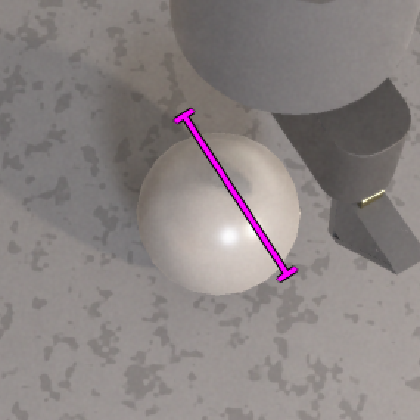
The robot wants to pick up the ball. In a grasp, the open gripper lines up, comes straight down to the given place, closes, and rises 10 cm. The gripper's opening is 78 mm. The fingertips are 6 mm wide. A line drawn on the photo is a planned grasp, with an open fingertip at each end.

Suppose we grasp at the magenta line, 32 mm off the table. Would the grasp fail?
No.
